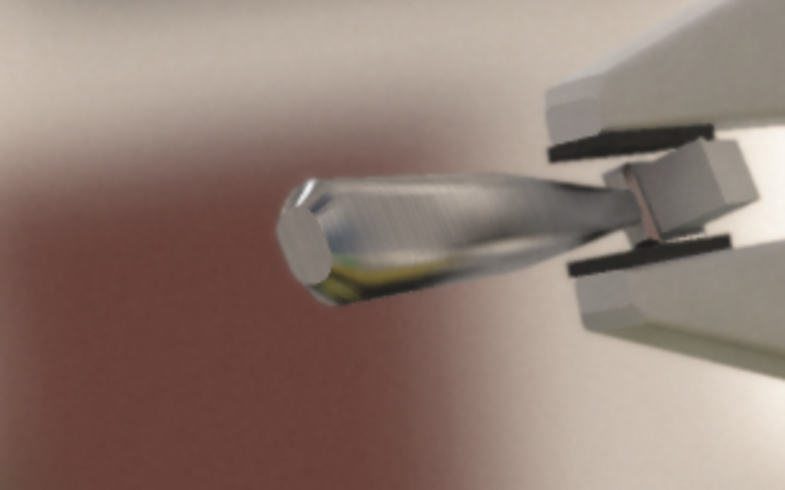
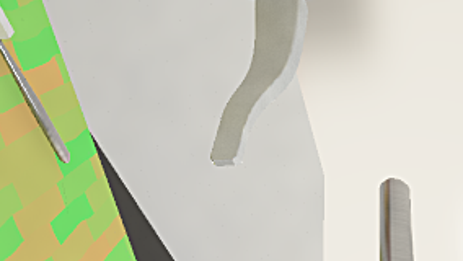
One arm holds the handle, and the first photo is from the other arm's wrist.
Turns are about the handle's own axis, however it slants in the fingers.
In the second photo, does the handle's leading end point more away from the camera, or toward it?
Away

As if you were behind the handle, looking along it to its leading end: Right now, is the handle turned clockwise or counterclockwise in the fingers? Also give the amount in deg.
Clockwise, 13°

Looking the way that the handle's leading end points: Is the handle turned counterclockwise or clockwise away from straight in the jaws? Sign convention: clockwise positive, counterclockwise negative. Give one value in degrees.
13

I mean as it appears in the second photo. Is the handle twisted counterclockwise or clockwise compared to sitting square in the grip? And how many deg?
Clockwise, 13°

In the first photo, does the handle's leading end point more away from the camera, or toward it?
Toward

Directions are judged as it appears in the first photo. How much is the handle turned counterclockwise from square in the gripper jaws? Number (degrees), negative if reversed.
13
